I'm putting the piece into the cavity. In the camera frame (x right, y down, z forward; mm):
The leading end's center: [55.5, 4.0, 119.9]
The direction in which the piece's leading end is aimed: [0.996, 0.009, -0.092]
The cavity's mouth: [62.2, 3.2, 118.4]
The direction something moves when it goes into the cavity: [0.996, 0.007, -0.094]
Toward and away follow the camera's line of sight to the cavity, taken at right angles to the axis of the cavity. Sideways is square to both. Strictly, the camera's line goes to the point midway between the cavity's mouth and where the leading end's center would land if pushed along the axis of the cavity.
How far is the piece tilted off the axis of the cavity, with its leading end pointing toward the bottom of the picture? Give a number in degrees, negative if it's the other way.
0

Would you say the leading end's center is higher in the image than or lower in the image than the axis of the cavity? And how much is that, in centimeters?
0.08 cm lower

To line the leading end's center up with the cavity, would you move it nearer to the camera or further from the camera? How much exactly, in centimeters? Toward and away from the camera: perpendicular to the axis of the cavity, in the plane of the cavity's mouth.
0.09 cm nearer
